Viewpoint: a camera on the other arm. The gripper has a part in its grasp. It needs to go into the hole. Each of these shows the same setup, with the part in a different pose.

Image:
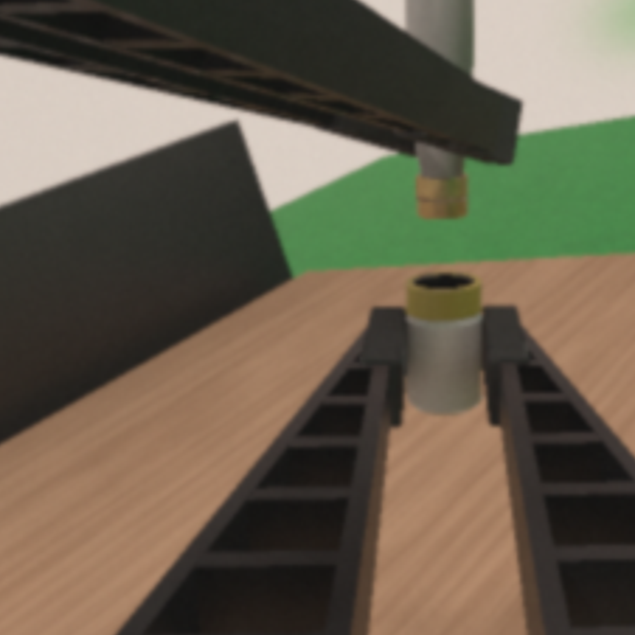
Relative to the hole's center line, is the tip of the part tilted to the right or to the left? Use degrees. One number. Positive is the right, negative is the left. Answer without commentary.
0
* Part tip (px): (442, 214)
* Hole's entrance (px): (443, 281)

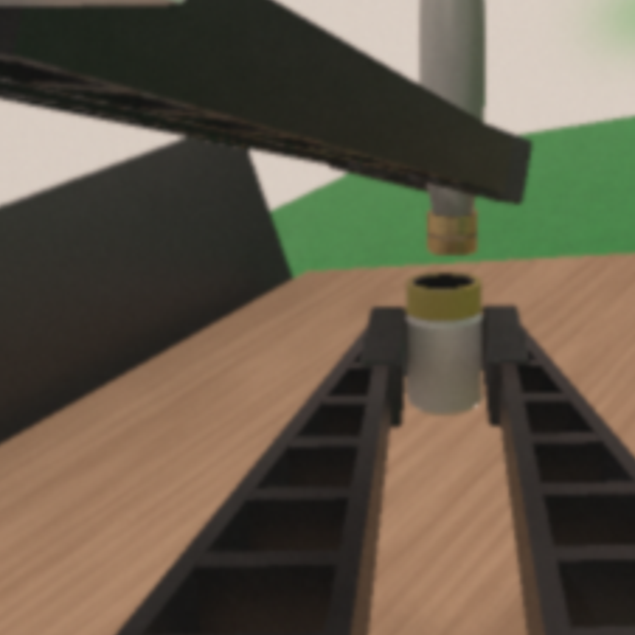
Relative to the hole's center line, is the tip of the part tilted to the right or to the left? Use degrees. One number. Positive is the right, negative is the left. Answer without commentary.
-1
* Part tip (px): (452, 250)
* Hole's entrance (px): (443, 281)

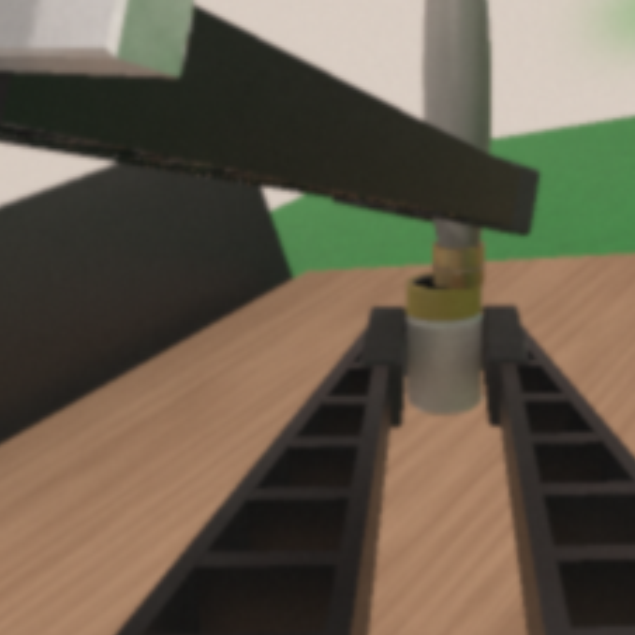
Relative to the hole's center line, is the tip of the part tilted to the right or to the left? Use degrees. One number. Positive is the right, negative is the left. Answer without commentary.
0
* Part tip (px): (459, 282)
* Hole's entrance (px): (443, 281)

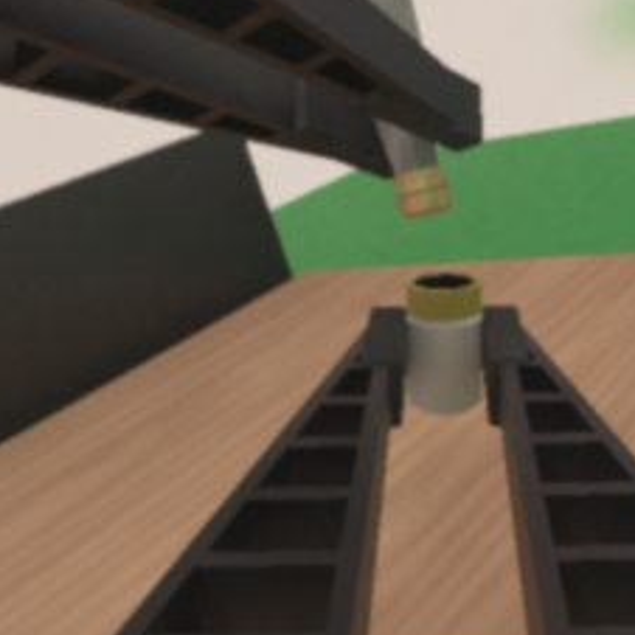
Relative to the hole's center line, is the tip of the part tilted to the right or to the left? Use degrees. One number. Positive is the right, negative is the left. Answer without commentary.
12
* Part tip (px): (427, 213)
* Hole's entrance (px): (443, 281)

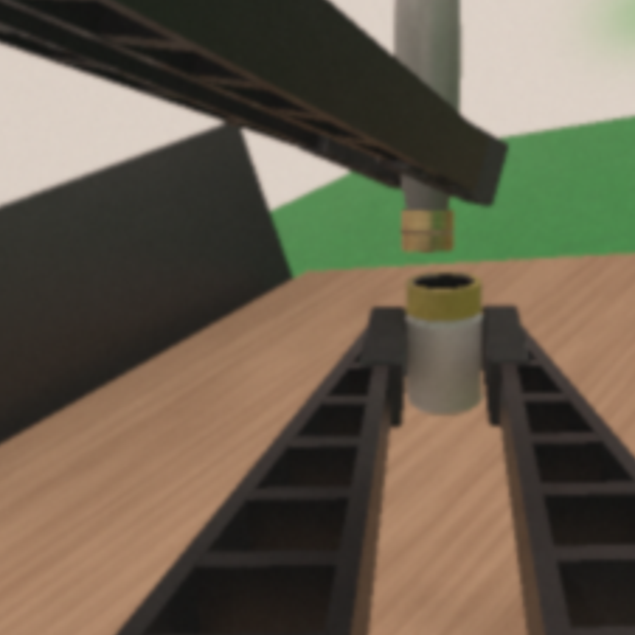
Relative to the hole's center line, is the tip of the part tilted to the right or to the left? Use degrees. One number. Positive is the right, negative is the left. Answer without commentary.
-1
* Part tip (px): (427, 250)
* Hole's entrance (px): (443, 281)

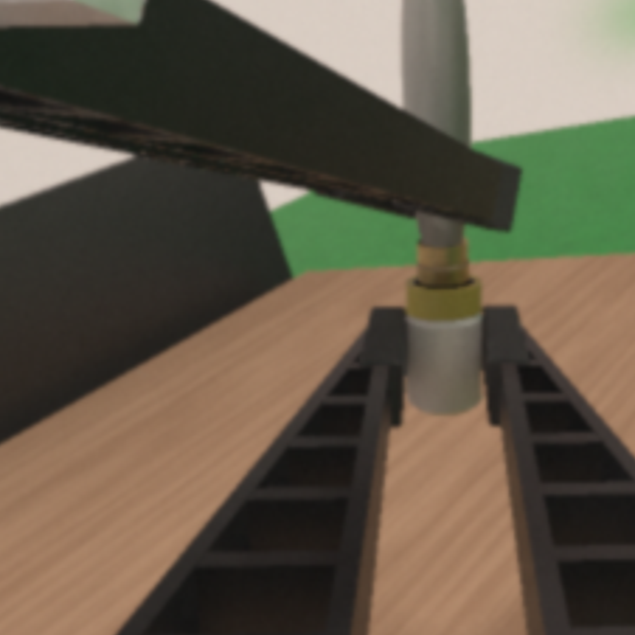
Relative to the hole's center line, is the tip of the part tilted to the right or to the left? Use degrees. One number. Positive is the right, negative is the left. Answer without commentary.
1
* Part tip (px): (443, 279)
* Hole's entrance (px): (443, 281)

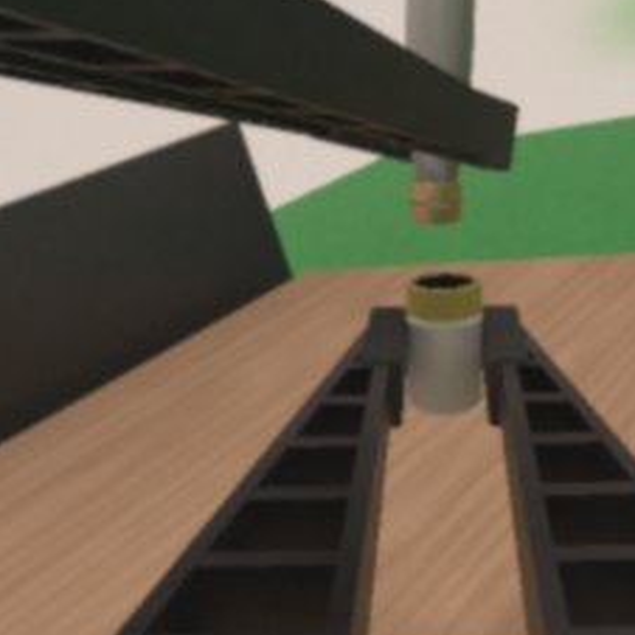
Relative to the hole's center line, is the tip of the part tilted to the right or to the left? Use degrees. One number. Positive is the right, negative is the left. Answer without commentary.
-2
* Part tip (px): (435, 219)
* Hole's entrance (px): (443, 281)

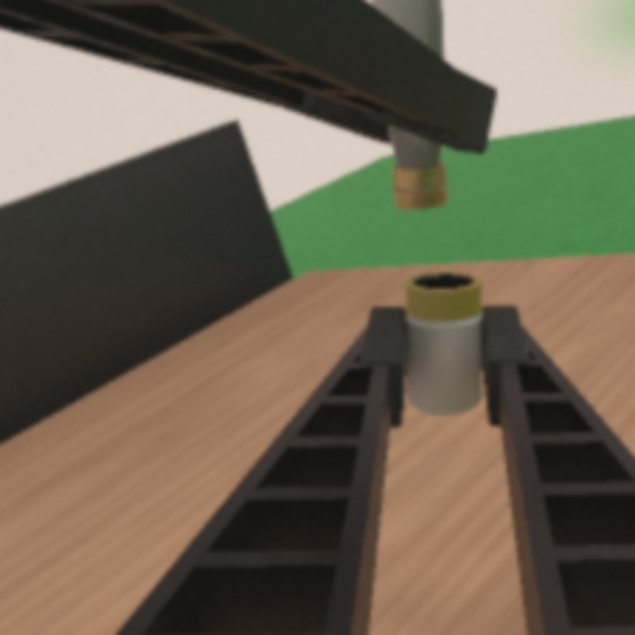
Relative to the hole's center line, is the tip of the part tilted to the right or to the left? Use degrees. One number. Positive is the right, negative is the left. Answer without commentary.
3
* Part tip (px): (421, 204)
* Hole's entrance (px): (443, 281)
